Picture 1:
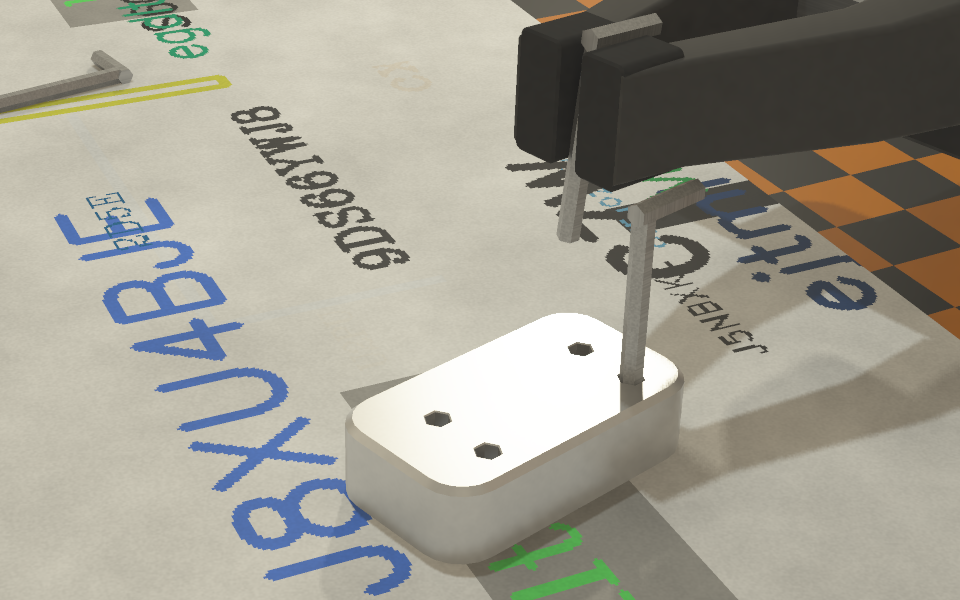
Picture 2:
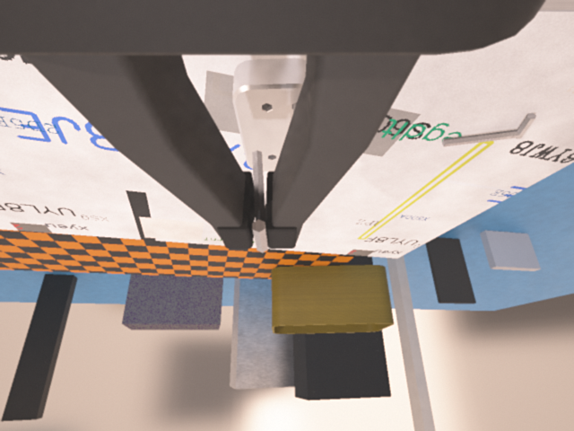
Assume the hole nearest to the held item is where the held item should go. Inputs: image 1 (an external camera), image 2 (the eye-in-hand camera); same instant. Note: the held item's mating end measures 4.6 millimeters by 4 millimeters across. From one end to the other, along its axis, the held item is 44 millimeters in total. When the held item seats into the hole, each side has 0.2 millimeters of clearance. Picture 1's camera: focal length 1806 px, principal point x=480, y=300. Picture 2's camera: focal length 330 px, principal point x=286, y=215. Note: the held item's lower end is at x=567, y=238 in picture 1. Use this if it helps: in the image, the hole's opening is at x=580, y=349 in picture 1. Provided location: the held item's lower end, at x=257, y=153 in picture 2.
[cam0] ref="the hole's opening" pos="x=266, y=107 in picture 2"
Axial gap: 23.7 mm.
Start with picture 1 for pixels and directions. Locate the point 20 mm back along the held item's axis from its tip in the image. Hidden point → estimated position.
x=582, y=145
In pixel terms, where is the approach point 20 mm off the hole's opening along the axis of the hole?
x=586, y=261
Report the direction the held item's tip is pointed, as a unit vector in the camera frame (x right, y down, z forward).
[-0.11, 0.85, 0.51]
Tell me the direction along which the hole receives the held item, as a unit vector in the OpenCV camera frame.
[-0.03, 0.86, 0.50]
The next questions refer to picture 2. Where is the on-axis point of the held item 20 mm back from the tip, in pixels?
x=259, y=193
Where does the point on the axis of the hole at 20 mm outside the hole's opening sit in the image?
x=266, y=144
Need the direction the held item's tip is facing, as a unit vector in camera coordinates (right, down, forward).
[-0.08, -0.87, 0.48]
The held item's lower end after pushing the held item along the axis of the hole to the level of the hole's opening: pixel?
x=258, y=110
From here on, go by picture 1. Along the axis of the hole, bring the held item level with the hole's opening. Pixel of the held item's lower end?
x=561, y=342
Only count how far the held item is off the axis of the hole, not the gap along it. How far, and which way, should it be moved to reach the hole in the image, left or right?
3.9 mm right
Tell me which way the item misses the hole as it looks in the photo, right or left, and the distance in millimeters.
Left, 3.9 millimeters
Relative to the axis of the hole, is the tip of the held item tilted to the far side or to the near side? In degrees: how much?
0 degrees
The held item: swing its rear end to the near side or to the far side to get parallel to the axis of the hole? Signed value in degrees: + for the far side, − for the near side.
0
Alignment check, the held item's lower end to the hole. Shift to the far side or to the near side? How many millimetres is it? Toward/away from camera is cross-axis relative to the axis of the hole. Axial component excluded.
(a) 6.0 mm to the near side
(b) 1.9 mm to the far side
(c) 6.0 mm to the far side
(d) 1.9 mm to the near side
d
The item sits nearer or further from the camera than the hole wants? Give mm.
Further, 1.9 mm.
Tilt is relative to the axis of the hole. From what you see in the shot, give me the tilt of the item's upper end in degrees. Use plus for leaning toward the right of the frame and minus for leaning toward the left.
5°
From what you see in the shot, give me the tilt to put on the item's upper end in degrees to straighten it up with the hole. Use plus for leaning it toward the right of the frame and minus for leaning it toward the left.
-5°
